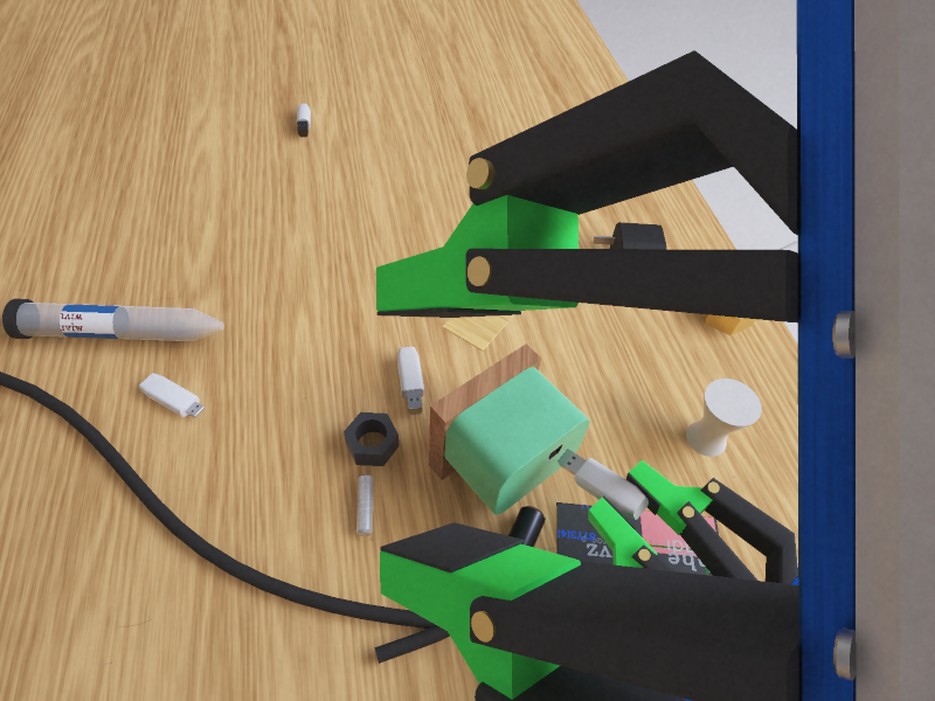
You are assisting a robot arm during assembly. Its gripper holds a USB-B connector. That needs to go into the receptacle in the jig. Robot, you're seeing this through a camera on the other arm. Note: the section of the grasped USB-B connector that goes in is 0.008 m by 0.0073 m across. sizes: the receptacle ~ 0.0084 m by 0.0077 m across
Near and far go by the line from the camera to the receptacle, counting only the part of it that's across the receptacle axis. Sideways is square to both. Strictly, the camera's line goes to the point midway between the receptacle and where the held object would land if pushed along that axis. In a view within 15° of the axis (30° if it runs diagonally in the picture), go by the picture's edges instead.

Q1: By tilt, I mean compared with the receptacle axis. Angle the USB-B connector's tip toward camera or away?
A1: toward
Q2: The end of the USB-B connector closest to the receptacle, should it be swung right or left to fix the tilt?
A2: It should be swung right.
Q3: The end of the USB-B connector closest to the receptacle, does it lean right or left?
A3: It leans left.
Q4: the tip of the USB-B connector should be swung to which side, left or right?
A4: right
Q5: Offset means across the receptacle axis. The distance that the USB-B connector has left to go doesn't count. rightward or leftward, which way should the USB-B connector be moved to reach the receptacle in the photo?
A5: leftward
